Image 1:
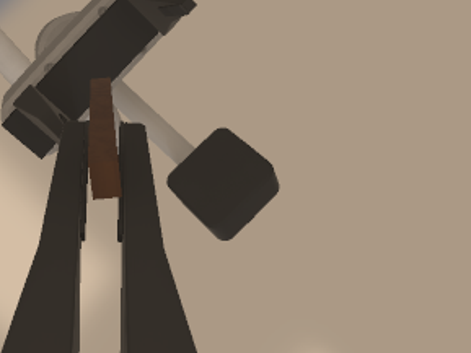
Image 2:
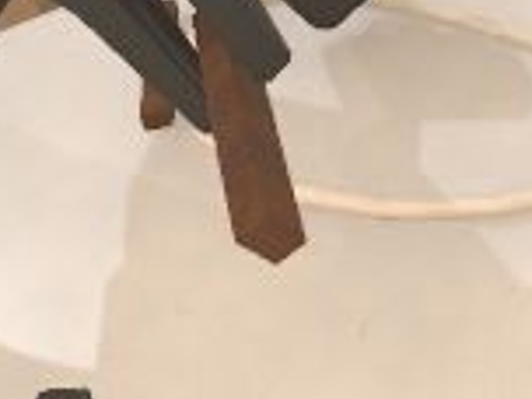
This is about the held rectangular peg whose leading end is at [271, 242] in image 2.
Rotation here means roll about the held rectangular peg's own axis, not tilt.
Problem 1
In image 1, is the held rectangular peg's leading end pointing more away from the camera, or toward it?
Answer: Away
